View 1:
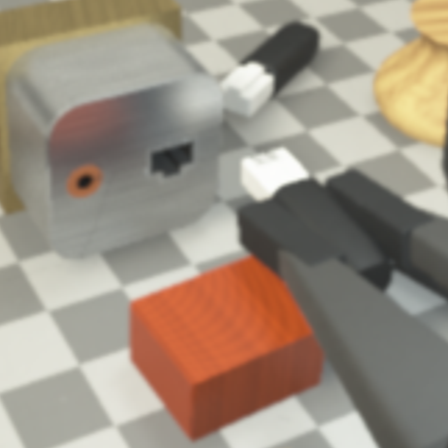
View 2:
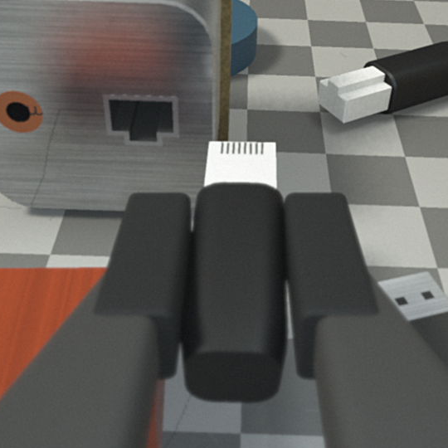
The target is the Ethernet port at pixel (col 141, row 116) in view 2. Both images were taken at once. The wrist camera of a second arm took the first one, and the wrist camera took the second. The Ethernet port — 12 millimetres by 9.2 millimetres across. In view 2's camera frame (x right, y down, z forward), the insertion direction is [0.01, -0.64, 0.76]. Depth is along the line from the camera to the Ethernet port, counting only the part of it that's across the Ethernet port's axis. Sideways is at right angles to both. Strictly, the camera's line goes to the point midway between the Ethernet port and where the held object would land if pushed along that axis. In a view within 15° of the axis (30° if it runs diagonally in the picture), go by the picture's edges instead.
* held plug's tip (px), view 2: (242, 156)
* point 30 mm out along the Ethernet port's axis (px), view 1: (231, 226)
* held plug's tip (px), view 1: (261, 164)
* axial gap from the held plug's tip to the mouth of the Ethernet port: 11.1 mm
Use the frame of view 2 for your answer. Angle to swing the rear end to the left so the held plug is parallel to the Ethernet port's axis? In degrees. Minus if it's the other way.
-0.9
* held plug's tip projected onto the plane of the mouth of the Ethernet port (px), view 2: (243, 123)
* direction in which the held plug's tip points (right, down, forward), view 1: [-0.47, -0.51, 0.72]
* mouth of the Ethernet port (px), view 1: (172, 157)
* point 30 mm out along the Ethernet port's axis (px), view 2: (117, 217)
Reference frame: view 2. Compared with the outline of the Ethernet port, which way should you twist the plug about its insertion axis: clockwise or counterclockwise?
Twist it clockwise.
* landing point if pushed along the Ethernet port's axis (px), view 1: (239, 141)
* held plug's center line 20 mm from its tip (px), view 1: (303, 210)
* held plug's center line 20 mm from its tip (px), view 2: (239, 230)
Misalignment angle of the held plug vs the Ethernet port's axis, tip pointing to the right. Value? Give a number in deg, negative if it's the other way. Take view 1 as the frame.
0.7
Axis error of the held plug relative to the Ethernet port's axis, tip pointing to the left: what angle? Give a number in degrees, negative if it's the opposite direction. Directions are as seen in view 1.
-0.7
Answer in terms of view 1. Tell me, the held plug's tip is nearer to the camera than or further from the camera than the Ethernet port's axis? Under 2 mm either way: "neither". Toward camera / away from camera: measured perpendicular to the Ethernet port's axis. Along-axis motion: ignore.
further
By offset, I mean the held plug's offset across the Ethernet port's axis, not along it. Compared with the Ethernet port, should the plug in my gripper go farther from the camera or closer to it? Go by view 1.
It should go closer to the camera.
